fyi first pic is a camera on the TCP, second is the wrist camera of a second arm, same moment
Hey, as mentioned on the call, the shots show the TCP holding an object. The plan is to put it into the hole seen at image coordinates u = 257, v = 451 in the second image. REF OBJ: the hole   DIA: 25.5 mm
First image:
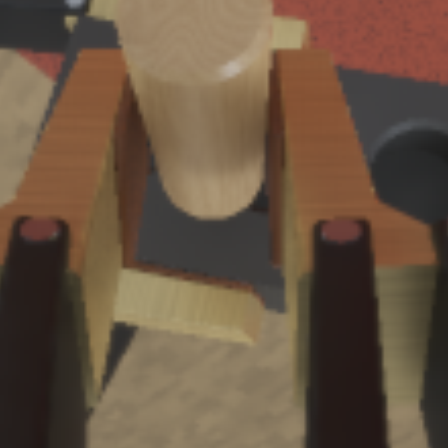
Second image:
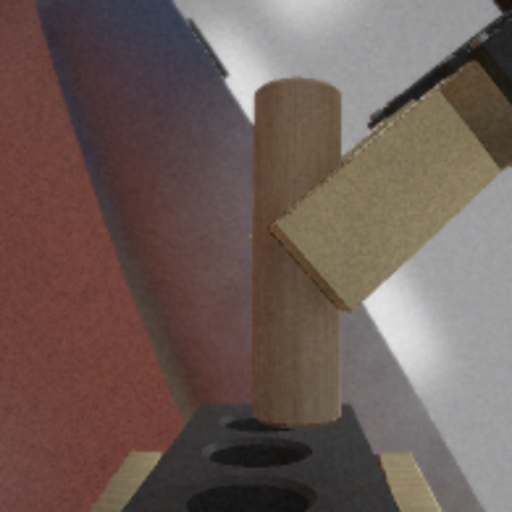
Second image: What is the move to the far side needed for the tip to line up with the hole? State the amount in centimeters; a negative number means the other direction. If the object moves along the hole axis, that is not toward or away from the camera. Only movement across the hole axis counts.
+1.15
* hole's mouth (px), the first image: [272, 152]
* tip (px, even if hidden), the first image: [212, 172]
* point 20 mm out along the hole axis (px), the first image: [275, 124]
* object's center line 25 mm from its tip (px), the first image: [207, 136]
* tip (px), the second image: [297, 419]
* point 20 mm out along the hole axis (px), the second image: [256, 376]
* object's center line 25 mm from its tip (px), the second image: [297, 316]
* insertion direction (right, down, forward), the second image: [0.00, 1.00, 0.04]
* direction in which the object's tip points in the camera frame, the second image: [0.00, 1.00, 0.04]
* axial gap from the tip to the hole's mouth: 1.12 cm
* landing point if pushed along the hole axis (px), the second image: [296, 463]
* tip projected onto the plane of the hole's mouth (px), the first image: [213, 185]
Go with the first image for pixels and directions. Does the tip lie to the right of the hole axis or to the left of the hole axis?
left
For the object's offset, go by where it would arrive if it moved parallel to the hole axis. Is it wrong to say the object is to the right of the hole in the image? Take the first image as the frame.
Yes
